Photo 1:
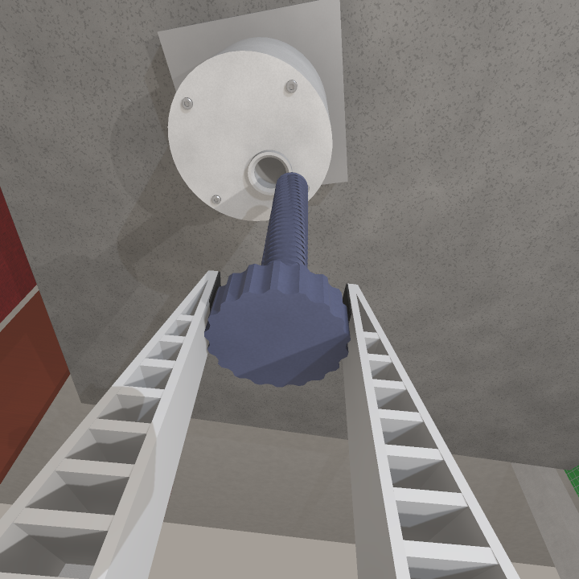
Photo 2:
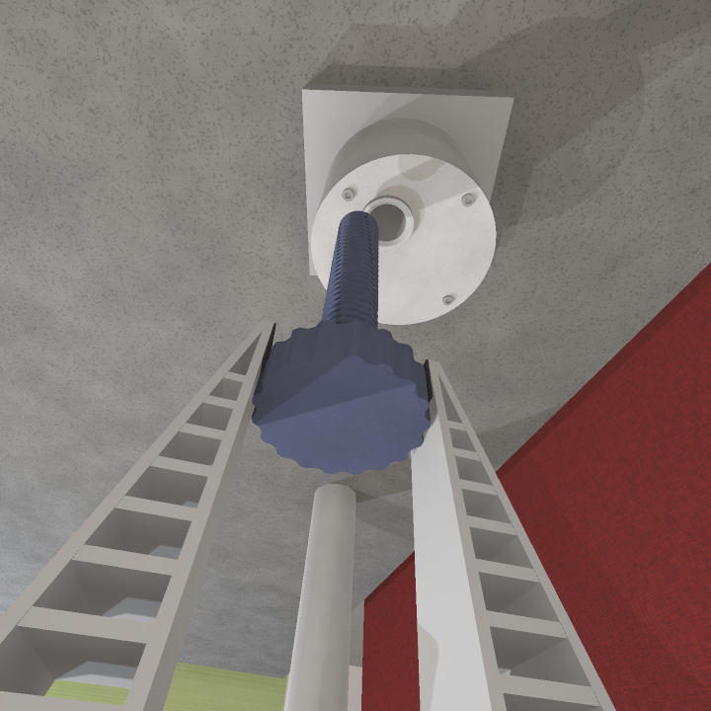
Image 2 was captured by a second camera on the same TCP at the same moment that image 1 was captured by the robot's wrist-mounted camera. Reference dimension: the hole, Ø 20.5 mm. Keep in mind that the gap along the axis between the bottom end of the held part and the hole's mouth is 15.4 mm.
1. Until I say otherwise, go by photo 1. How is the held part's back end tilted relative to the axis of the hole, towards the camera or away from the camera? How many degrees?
0.0°

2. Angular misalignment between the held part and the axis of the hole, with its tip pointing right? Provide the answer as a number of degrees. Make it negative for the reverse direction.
0.0

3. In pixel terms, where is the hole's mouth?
(269, 174)

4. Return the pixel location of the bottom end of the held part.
(291, 187)

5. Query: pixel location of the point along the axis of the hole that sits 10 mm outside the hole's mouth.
(268, 180)

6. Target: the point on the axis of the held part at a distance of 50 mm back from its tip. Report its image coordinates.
(287, 230)

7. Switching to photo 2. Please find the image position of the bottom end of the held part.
(358, 229)

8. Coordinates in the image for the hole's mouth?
(386, 224)

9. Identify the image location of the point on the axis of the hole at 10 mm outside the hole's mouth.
(386, 233)

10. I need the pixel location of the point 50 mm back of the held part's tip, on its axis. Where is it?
(353, 282)

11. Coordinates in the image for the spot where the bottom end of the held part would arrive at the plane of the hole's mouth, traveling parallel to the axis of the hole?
(359, 216)

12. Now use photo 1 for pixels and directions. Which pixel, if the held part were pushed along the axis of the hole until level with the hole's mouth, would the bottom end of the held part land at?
(292, 177)
